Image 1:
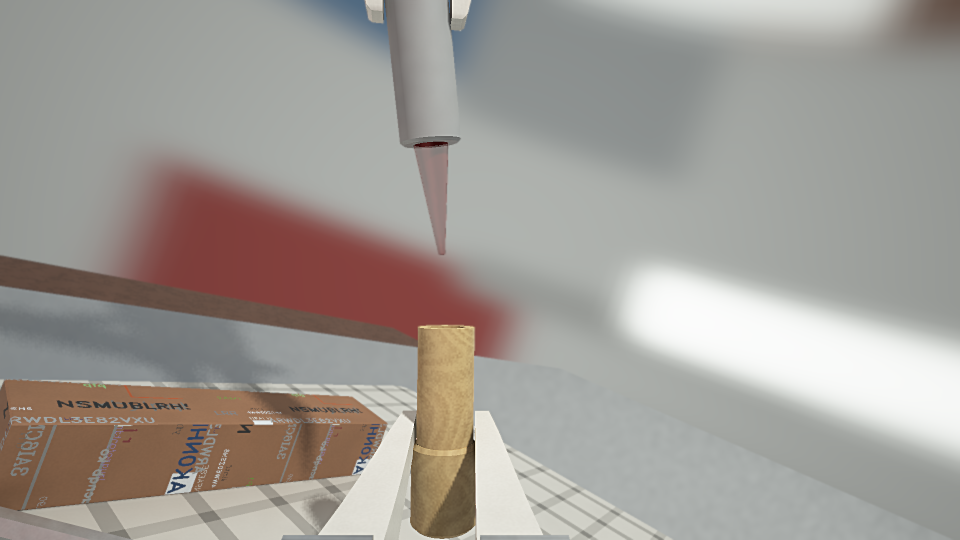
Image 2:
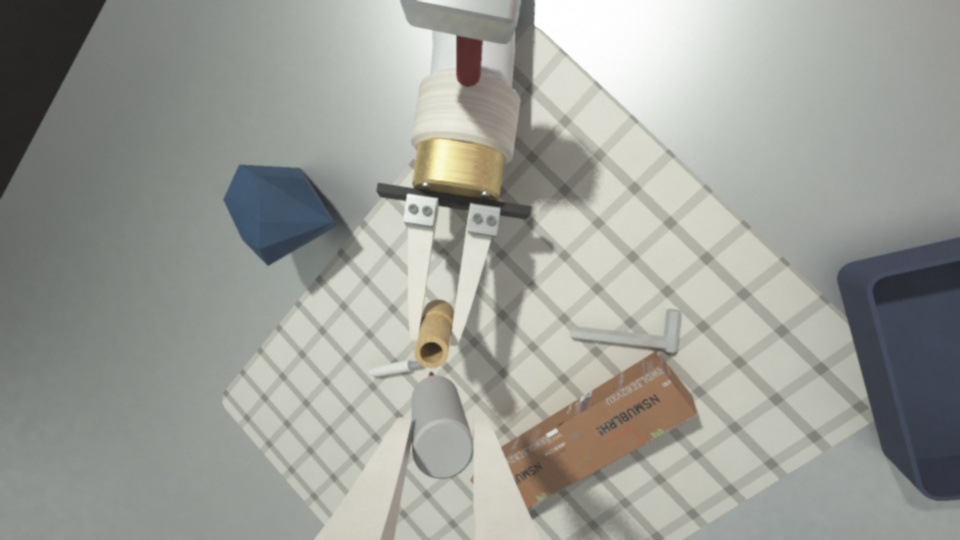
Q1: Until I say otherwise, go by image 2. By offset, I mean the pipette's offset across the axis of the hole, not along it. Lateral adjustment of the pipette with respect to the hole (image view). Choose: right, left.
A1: Left
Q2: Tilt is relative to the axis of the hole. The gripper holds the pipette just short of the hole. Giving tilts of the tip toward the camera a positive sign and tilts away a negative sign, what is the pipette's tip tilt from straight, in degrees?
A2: -11.0°
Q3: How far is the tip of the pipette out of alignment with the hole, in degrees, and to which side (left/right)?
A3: 5.3 degrees, left
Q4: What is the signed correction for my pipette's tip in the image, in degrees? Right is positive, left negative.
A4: 5.3°
